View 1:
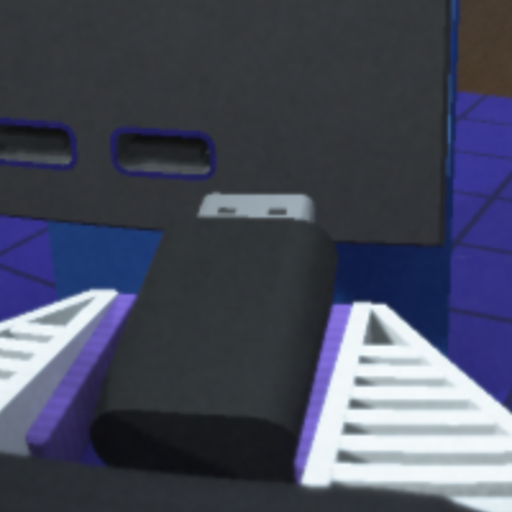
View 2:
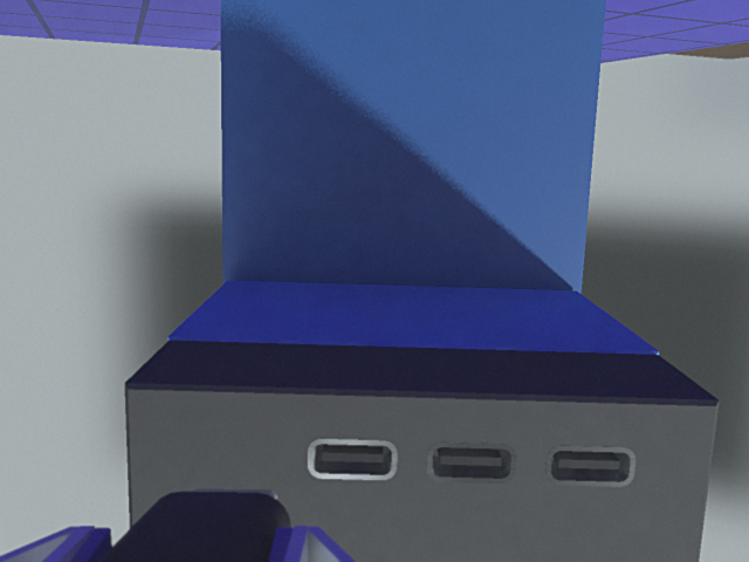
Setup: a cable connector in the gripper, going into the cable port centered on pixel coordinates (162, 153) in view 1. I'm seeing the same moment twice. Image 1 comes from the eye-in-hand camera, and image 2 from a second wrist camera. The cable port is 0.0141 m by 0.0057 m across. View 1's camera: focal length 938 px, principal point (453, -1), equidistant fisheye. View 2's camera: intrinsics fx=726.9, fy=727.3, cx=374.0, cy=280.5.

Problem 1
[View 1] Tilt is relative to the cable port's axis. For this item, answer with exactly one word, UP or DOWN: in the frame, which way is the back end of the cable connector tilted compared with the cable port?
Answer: DOWN

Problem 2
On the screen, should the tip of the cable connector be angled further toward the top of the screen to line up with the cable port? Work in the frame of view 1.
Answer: No

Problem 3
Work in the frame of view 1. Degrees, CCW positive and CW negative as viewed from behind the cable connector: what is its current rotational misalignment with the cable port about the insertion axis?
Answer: 1.7°

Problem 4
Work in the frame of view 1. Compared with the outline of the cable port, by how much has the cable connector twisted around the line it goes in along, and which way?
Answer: Anticlockwise, 1.7°.

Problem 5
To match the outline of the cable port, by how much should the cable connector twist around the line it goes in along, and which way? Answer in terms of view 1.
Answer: Clockwise, 1.7°.

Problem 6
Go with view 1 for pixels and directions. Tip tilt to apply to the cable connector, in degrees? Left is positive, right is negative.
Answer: -2.0°

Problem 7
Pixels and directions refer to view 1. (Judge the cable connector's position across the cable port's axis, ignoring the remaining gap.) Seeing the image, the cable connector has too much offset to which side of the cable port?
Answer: The right
